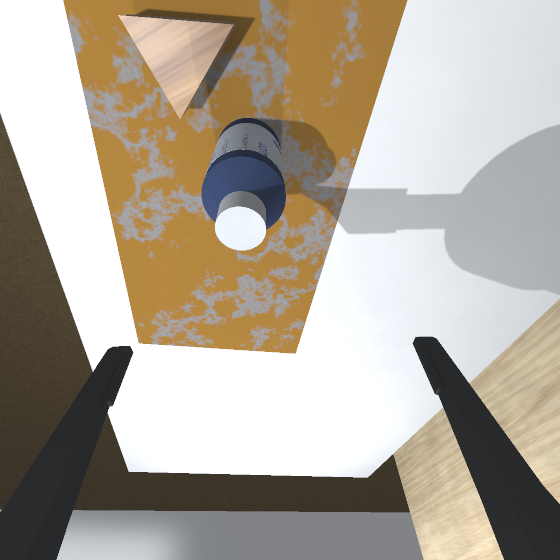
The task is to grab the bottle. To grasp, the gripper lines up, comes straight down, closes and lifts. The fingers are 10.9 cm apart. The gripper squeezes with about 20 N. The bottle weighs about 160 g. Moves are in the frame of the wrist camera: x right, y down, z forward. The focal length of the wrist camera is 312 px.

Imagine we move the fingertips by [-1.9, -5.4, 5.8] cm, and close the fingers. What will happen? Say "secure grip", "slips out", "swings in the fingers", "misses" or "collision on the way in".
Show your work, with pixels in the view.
Open fingertips: [147, 230] and [337, 226]
Their height above the table: 11.5 cm
Way in: clear.
The fingers overlap it by 0.7 cm from their tips.
Width at the pads: 2.7 cm
Once gripped, the pads press on it about 10° from head-on.
Weight: about 160 g
Center of mass: [246, 177], 0.4 cm horizontally from the middle of where it's gripped
The pads can hold that.
Answer: secure grip

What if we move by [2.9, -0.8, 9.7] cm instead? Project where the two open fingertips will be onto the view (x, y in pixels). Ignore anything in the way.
[239, 305] and [395, 301]
